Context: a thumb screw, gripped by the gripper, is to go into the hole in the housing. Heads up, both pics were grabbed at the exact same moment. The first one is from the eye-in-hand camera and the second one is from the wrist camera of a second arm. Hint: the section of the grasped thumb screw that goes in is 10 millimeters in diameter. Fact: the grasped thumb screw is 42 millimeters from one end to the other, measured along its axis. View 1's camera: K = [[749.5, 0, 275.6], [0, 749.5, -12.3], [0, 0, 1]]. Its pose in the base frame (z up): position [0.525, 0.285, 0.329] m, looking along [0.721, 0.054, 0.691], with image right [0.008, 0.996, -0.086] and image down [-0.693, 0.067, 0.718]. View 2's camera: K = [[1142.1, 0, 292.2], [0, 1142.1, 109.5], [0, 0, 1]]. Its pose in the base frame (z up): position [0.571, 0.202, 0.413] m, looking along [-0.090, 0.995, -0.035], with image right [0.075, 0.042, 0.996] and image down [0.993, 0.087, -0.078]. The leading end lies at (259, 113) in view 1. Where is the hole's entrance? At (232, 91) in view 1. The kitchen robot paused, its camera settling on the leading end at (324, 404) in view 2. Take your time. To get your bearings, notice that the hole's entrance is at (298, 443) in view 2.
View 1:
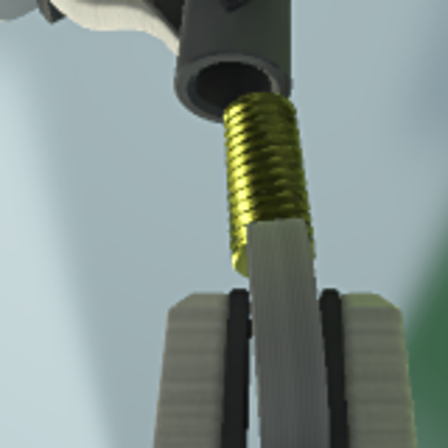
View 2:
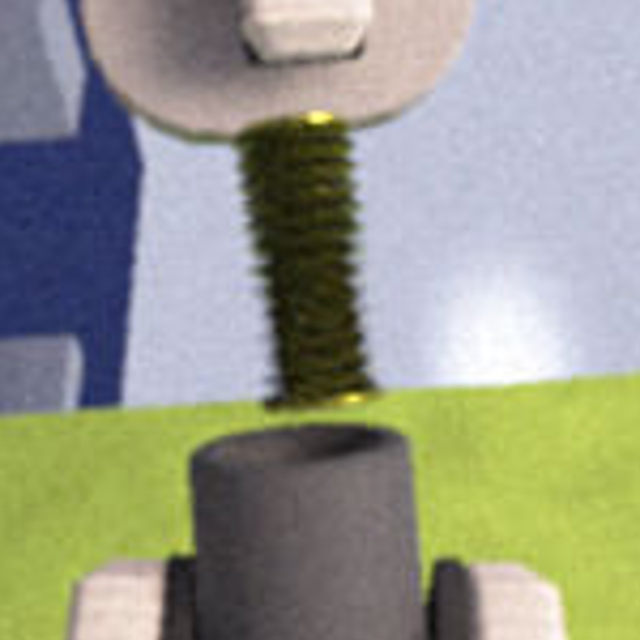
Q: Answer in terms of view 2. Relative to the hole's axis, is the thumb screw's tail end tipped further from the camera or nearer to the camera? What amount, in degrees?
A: 6° further
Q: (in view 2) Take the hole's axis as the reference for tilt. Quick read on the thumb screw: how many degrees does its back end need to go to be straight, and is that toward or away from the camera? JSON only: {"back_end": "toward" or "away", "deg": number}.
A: {"back_end": "toward", "deg": 6}
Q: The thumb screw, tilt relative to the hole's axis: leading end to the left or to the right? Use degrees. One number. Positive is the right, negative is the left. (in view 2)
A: 2
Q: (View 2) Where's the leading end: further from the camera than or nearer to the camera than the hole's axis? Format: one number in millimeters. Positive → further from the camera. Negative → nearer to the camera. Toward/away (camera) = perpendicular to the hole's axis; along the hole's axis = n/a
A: 3.8
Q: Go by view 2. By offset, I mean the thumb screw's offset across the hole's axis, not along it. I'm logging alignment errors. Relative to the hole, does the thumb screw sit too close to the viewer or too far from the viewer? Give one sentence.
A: It sits too far from the viewer.
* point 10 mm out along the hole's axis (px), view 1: (228, 154)
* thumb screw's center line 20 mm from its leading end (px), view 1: (273, 251)
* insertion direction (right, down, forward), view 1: [0.01, -0.69, 0.72]
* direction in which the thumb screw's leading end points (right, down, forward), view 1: [-0.09, -0.66, 0.74]
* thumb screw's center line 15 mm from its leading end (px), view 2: (301, 205)
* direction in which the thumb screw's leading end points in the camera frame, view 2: [0.12, 0.98, -0.19]
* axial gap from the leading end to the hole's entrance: 1.9 mm
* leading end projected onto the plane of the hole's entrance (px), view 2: (326, 430)
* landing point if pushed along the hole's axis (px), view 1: (260, 102)
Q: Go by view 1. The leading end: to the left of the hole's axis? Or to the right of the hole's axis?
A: right
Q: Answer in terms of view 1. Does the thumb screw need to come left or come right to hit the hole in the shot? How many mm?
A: Left, 3.8 mm
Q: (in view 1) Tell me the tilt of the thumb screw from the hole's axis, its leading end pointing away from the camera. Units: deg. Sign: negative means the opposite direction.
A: 2
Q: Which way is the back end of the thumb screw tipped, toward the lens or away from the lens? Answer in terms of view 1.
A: Toward the lens
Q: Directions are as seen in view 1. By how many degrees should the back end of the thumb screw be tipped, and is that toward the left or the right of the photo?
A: 6°, toward the left.
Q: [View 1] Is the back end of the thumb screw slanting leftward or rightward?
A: It slants rightward.
